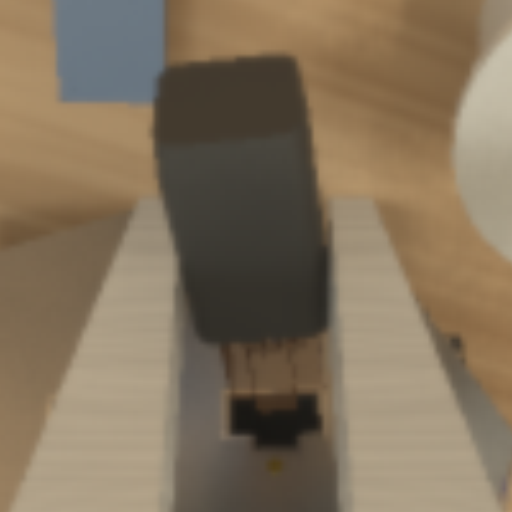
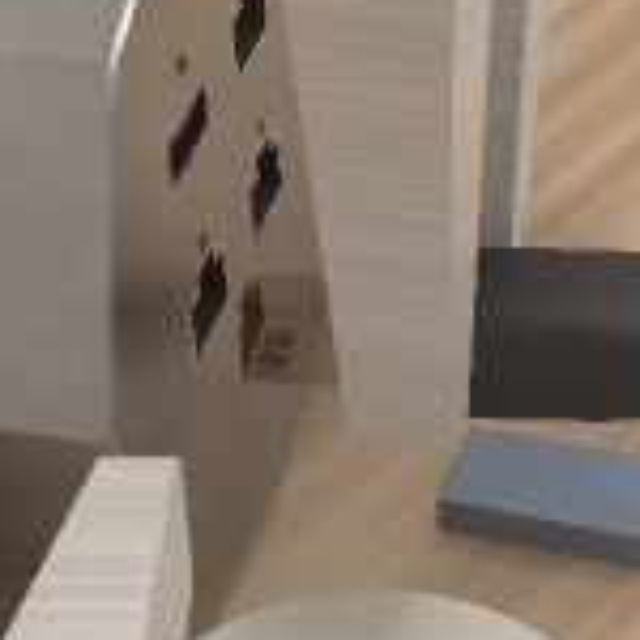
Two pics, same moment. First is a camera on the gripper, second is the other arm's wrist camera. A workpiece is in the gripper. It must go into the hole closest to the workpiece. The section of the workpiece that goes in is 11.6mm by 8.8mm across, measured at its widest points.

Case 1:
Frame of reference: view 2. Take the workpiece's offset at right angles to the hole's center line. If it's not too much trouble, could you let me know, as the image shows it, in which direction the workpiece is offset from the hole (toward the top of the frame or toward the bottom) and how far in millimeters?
Toward the bottom of the frame, 2.1 mm

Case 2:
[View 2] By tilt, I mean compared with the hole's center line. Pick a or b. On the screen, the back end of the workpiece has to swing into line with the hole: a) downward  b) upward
a
